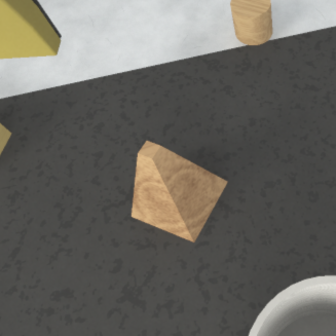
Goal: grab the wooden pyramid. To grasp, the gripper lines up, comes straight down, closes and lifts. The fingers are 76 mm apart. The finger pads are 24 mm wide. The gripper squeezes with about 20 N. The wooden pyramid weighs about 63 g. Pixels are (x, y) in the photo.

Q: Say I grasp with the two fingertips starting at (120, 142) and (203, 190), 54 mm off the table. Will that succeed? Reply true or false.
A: true
